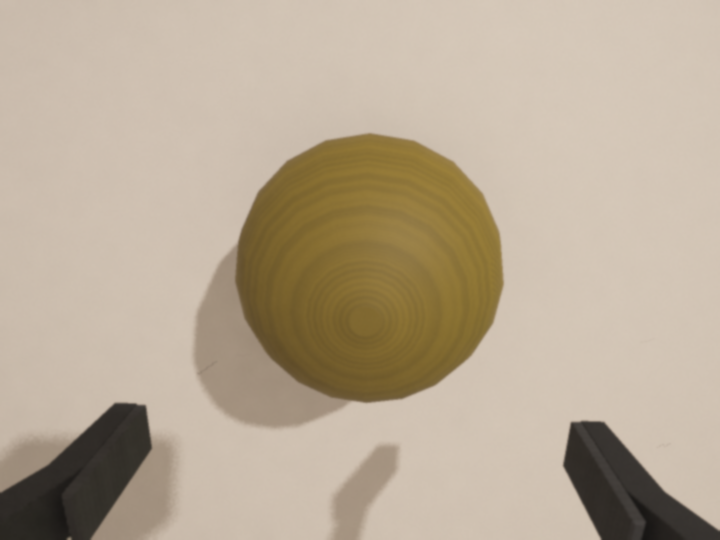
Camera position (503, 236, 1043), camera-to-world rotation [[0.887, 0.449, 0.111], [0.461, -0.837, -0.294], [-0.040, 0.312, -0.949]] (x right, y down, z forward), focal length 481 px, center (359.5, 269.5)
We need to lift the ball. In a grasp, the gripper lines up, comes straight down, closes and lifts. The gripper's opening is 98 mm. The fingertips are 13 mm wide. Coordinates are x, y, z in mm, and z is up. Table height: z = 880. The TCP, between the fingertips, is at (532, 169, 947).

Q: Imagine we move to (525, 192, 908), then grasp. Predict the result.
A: It's held firmly, and lifts cleanly.

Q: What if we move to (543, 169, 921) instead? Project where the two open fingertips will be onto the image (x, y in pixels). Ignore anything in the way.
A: (223, 384) and (561, 397)

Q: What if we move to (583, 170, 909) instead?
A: (348, 415) and (653, 427)

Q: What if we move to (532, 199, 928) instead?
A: (221, 296) and (606, 308)

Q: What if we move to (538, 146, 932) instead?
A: (165, 458) and (512, 473)

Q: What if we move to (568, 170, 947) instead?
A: (286, 481) and (692, 499)

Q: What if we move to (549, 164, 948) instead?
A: (206, 472) and (614, 489)

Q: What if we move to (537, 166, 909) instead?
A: (215, 366) and (527, 377)
